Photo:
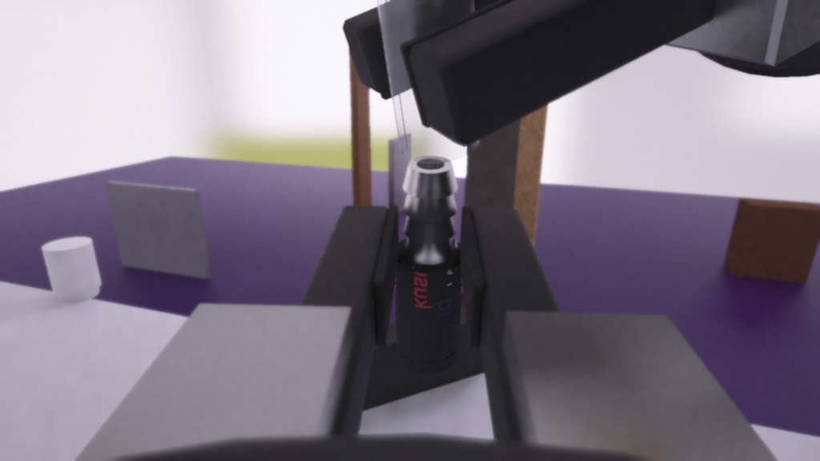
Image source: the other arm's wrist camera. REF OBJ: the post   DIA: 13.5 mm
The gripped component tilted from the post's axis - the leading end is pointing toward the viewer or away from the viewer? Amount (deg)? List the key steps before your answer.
If it were straight, the gripped component would be seen about 69° from end-on
It's seen about 62° from end-on
Its back end leans 69 - 62 = 7° toward the viewer, so its leading end points away from the viewer
=> away, 7°
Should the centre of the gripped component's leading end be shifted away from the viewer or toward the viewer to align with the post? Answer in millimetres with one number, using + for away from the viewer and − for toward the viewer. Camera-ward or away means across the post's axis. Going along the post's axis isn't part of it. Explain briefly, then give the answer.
Leading end at (439, 143), post at (430, 164)
Gap along the axis ≈ 8.6 mm
Pushed straight on, it lands at (438, 180)
Its miss has a component of 16.0 px toward the viewer
Scale that way ≈ 1.81 px/mm
Offset = 16.0 / 1.81 = 8.8 mm
=> 8.8
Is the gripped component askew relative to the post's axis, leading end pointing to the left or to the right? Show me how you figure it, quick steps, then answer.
Leading end at (439, 143)
20 mm back along its center line: (429, 47)
If it were straight, that would be at (441, 43)
The difference has a component of 11.8 px to the left
At about 5.33 px/mm, that's 11.8 / 5.33 = 2.2 mm
Its back end leans asin(2.2 / 20) = 6° that way, so its leading end points to the right
=> right
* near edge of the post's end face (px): (430, 173)
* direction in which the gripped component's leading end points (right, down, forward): [0.12, 0.77, 0.62]
